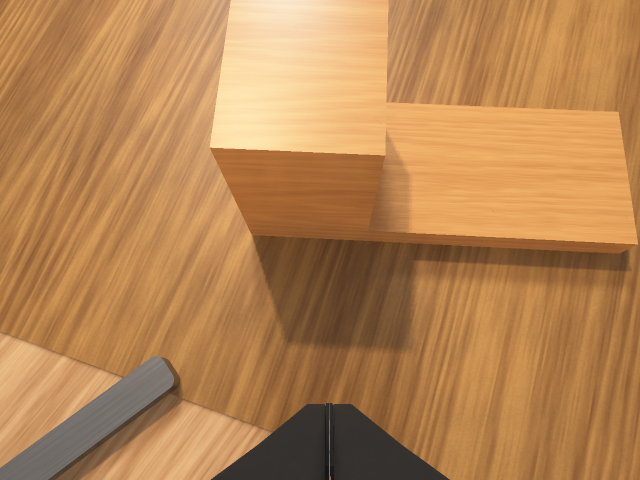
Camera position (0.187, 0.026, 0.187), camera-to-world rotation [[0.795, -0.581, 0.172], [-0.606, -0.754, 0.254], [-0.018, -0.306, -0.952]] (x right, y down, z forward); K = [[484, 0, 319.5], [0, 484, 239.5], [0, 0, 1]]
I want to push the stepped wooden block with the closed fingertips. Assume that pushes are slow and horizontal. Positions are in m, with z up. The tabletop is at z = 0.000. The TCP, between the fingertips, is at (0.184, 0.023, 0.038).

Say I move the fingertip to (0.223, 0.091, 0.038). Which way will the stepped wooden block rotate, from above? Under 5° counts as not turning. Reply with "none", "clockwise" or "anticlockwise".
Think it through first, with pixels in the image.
The push goes from (329, 412) to (297, 169).
In the image, it goes mostly up.
The center of mass is at (364, 143). Projected to the push's height, it's at (366, 129).
The push's line passes left of the center of mass.
Pushing up, left of the center of mass, turns it clockwise.
Answer: clockwise
